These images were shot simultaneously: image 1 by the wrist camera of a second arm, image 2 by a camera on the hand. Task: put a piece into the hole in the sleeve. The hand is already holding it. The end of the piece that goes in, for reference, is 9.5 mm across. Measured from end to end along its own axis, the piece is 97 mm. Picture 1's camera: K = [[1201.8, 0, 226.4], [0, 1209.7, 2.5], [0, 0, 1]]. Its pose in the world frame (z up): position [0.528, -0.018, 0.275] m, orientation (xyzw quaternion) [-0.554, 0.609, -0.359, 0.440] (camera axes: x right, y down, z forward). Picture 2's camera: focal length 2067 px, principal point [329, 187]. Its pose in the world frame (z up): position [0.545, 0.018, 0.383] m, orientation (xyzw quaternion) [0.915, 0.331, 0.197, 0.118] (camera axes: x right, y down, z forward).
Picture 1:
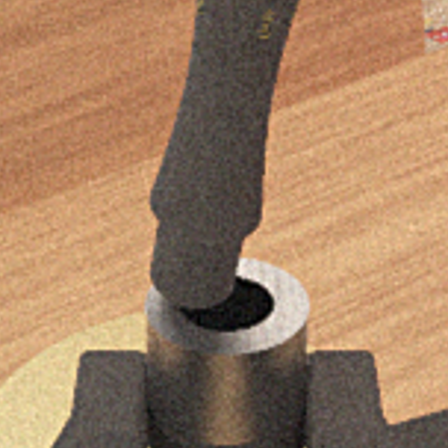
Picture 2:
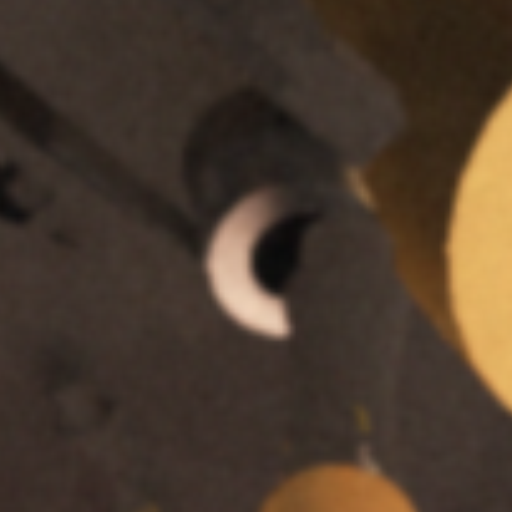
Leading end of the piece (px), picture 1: [191, 279]
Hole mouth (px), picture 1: [226, 302]
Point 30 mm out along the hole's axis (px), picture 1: [226, 46]
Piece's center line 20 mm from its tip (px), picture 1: [220, 131]
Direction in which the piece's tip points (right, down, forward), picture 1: [-0.17, 0.86, 0.48]
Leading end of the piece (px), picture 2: [347, 251]
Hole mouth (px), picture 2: [298, 258]
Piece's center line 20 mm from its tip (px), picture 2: [343, 361]
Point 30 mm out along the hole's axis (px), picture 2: [359, 421]
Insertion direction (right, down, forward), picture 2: [-0.19, -0.45, 0.87]
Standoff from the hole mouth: 1.1 mm
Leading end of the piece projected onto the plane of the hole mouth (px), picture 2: [345, 246]
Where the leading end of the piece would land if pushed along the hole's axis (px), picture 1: [191, 287]
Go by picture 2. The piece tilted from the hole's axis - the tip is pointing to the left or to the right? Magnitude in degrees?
12° right
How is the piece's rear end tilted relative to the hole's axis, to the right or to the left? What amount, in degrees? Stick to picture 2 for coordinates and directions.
12° left
